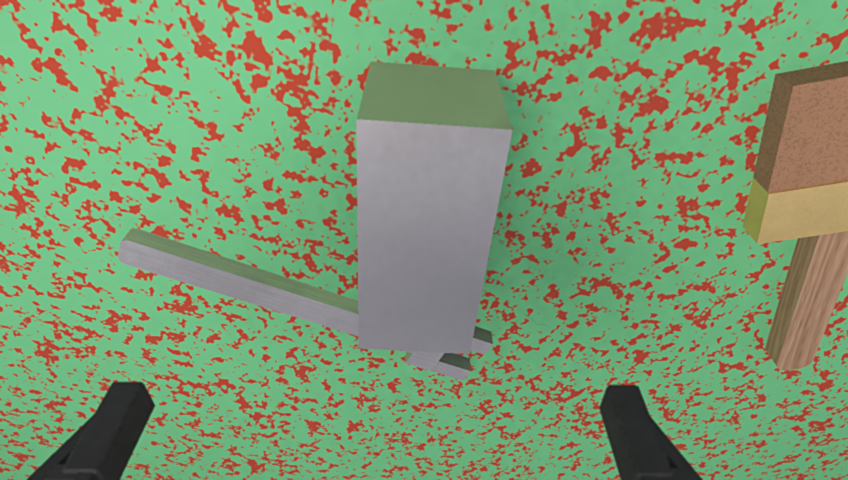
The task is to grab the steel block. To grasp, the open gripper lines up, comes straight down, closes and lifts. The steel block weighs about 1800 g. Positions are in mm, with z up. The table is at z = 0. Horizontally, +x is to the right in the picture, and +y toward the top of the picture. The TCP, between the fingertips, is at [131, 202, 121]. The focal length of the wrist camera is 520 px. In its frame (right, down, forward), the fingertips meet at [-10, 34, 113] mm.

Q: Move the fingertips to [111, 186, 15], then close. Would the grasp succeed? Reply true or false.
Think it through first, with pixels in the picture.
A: Open fingertips: [224, 191] and [471, 193]
Their height above the table: 15 mm
Way in: a finger hits the steel block at [480, 255].
Answer: false
